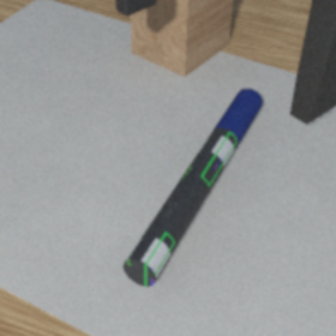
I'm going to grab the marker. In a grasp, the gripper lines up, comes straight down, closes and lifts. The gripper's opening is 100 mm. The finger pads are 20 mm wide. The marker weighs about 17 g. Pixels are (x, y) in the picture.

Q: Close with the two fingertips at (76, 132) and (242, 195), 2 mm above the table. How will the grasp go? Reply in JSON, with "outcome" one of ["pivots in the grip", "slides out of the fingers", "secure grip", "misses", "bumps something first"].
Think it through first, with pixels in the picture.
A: Way in: clear.
The fingers overlap it by 14 mm from their tips.
Width at the pads: 15 mm
Once gripped, the pads press on it head-on.
Weight: about 17 g
Center of mass: (202, 173), 2 mm horizontally from the middle of where it's gripped
The pads can hold that.
Answer: {"outcome": "secure grip"}
